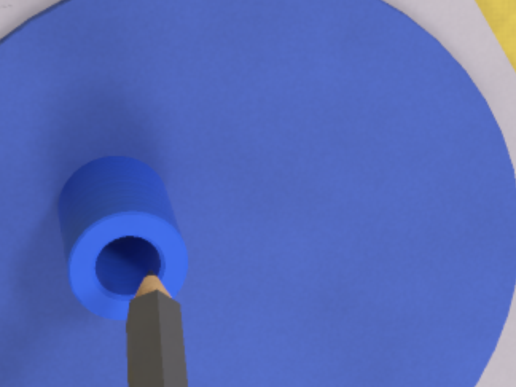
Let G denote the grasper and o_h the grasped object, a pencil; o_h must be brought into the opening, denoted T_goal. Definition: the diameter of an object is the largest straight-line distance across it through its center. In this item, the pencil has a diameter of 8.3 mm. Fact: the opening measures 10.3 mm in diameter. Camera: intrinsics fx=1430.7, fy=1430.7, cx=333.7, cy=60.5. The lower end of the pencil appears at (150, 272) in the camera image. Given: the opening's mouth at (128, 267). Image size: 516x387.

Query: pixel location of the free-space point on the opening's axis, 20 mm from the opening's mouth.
(143, 329)
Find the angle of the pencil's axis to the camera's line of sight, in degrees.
31°
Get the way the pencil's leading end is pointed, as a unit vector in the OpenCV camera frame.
[-0.15, -0.39, 0.91]
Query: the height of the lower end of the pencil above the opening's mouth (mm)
10.5 mm
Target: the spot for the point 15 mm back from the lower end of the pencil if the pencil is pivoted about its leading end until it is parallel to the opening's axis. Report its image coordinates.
(163, 320)
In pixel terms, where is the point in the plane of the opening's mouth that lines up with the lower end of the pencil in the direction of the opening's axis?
(142, 242)
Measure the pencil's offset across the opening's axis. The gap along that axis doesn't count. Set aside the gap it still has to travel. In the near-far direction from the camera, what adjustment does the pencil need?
Move it farther from the camera.
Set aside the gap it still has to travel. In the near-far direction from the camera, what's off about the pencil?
It's too near the camera.
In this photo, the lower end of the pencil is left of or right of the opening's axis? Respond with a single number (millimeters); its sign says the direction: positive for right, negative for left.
3.0
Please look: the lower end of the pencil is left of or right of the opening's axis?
Right
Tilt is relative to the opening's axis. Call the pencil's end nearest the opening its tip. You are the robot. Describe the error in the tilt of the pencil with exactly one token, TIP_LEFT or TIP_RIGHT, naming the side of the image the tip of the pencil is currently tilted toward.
TIP_RIGHT
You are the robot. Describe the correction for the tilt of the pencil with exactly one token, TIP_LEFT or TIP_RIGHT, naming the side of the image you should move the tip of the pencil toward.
TIP_LEFT
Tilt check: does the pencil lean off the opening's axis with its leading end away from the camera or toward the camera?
Toward
